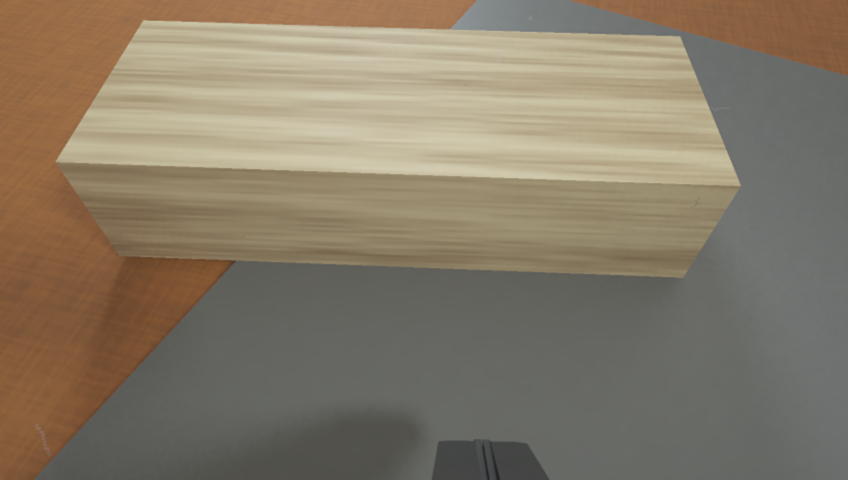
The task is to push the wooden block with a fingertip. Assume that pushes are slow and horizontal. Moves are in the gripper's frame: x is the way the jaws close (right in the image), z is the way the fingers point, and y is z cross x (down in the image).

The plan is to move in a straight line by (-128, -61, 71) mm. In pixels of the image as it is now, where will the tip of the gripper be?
(3, 98)

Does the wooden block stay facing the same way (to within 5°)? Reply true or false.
false

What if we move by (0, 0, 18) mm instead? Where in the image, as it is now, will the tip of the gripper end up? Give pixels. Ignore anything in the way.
(473, 402)

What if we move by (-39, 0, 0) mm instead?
(259, 446)

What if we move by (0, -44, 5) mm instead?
(488, 195)

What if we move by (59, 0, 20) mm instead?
(760, 405)
